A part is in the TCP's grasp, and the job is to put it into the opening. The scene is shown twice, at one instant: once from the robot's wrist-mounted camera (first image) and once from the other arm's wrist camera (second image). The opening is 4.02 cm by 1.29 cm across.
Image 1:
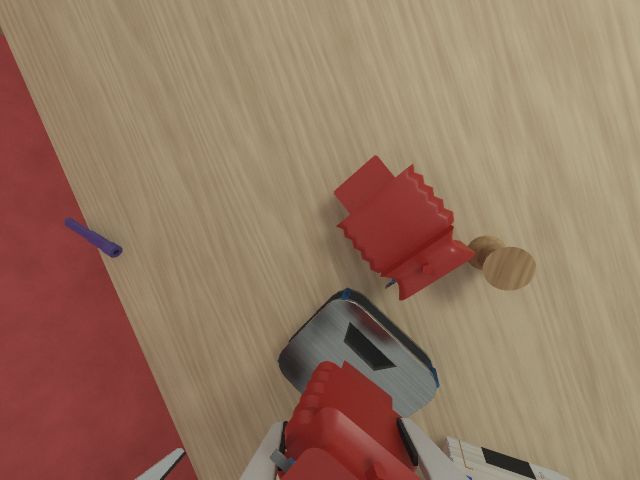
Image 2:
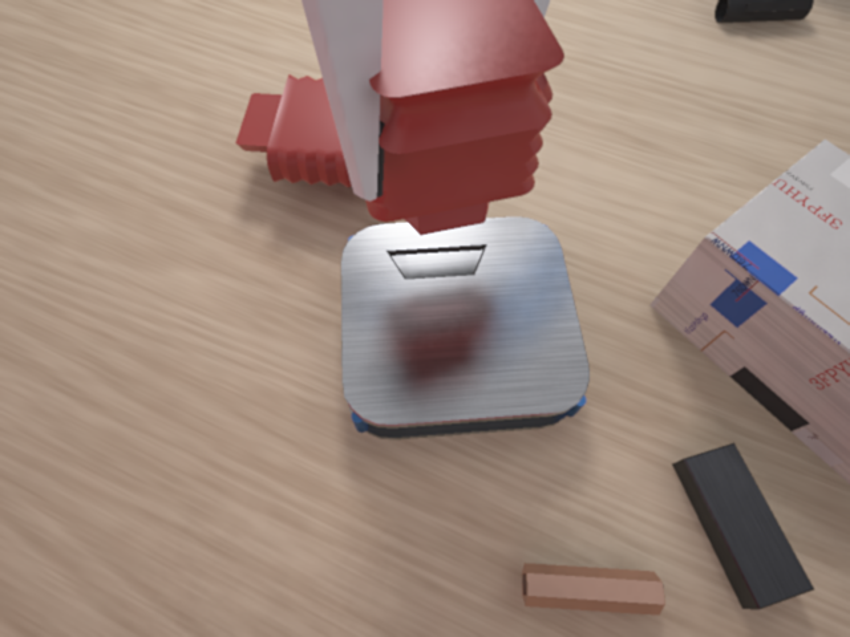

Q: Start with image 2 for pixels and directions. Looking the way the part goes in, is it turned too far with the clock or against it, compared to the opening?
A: Against it
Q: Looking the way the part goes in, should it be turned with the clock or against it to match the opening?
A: With it
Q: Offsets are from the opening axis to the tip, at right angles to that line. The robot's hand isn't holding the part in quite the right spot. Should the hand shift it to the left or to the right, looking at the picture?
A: It should shift it to the left.
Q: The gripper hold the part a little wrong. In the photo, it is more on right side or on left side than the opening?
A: Right side
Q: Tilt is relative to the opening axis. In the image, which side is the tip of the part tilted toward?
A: Right
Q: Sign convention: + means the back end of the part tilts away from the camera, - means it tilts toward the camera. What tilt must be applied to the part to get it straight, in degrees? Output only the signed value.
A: -3
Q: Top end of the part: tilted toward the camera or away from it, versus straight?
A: Away
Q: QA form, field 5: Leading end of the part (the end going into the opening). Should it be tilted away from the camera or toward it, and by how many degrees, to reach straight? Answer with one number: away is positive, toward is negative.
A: 3°
